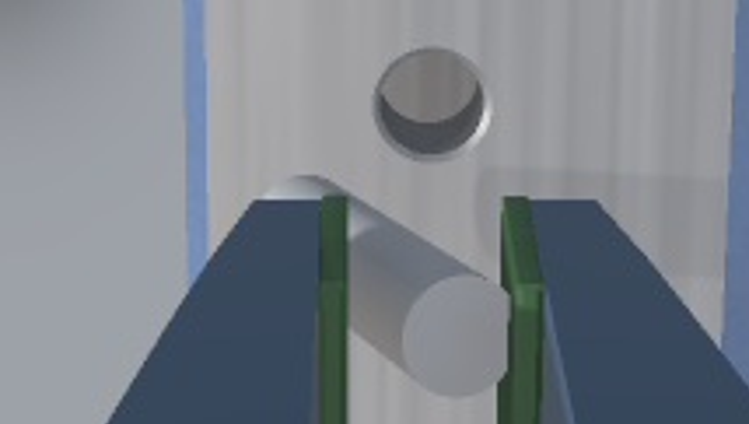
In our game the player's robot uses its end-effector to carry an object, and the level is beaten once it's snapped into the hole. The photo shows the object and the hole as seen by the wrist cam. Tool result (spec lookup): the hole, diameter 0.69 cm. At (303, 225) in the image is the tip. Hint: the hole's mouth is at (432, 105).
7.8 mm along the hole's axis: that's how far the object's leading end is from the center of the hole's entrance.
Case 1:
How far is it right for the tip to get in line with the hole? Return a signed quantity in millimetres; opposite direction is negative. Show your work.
Tip at (303, 225), hole at (432, 105)
Gap along the axis ≈ 7.8 mm
Pushed straight in, it lands at (306, 191)
Its miss has a component of 125.4 px left
Scale that way ≈ 15.14 px/mm
Offset = 125.4 / 15.14 = 8.3 mm
Answer: 8.3
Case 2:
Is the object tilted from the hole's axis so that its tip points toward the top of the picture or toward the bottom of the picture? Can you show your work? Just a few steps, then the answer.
Tip at (303, 225)
20 mm back along its center line: (405, 297)
If it were straight, that would be at (295, 329)
The difference has a component of 26.8 px toward the top of the picture
At about 17.04 px/mm, that's 26.8 / 17.04 = 1.6 mm
Its tail end leans asin(1.6 / 20) = 5° that way, so its tip points toward the bottom of the picture
Answer: down
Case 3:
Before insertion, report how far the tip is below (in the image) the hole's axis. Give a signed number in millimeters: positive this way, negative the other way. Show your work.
Tip at (303, 225), hole at (432, 105)
Gap along the axis ≈ 7.8 mm
Pushed straight in, it lands at (306, 191)
Its miss has a component of 86.4 px toward the bottom of the picture
Scale that way ≈ 14.64 px/mm
Offset = 86.4 / 14.64 = 5.9 mm
Answer: 5.9
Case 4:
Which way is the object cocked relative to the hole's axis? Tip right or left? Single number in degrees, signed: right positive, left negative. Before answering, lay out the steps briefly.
Tip at (303, 225)
20 mm back along its center line: (405, 297)
If it were straight, that would be at (295, 329)
The difference has a component of 110.0 px right
At about 17.94 px/mm, that's 110.0 / 17.94 = 6.1 mm
Its tail end leans asin(6.1 / 20) = 18° that way, so its tip points left
Answer: -18
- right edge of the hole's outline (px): (484, 105)
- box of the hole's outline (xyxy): [380, 54, 484, 156]
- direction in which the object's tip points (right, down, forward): [-0.29, -0.17, 0.94]
